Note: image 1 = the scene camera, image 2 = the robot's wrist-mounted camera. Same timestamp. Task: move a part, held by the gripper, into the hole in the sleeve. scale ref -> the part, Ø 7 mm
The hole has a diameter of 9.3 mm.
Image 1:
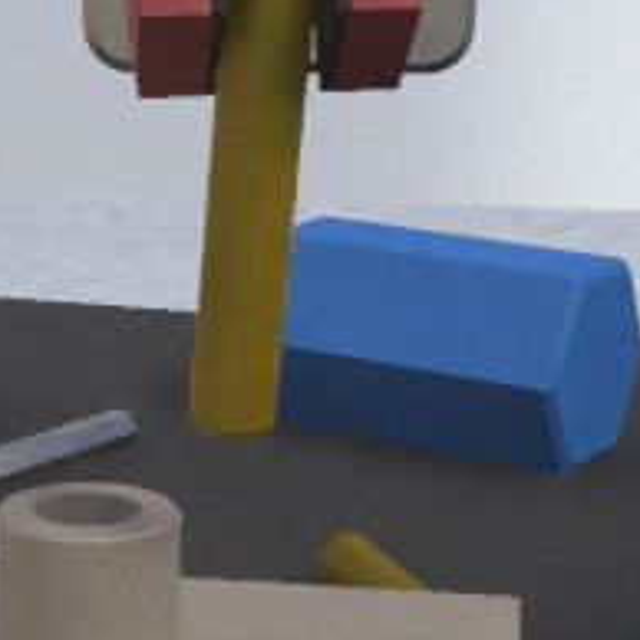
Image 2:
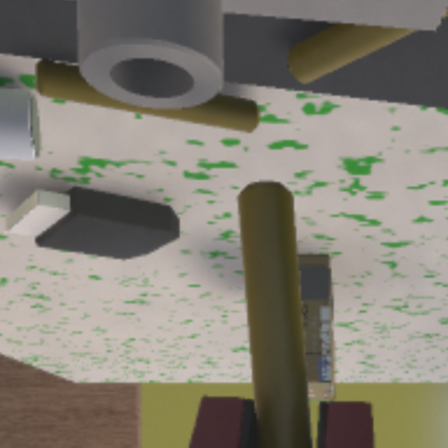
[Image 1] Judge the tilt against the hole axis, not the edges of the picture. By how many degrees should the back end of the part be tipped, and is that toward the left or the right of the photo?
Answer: 4°, toward the left.
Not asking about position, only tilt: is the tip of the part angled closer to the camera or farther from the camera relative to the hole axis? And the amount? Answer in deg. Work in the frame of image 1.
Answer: farther, 4 deg
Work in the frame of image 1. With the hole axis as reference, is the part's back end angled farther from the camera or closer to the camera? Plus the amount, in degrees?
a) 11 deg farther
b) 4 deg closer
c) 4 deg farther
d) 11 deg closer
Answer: b
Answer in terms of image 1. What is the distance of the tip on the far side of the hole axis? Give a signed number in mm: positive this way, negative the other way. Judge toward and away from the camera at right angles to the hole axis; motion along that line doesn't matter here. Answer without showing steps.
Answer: -7.9
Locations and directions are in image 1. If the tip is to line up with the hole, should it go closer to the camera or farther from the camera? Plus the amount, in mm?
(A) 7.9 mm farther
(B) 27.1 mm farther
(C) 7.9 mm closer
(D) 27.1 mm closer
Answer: A
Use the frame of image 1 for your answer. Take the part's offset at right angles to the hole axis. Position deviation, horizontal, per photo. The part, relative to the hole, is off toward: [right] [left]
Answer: Right
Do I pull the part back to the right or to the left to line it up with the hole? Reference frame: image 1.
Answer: left
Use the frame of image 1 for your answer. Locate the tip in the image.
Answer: (230, 431)
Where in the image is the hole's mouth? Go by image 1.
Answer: (87, 508)
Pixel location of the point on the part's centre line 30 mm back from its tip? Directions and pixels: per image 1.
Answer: (263, 64)
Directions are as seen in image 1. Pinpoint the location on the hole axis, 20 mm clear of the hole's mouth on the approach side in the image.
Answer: (87, 280)
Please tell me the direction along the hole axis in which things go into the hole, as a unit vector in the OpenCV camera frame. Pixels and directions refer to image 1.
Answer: [-0.03, 0.94, 0.33]
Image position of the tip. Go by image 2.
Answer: (264, 186)
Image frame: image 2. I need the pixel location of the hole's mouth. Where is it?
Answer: (152, 79)
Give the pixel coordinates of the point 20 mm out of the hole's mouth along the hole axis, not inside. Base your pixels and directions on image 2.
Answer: (155, 255)
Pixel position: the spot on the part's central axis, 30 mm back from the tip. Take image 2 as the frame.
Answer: (283, 426)
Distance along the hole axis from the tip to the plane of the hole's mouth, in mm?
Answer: 9.4 mm
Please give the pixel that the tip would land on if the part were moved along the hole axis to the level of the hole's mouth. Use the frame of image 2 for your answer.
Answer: (263, 110)
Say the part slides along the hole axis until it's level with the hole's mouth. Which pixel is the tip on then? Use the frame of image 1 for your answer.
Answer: (228, 539)
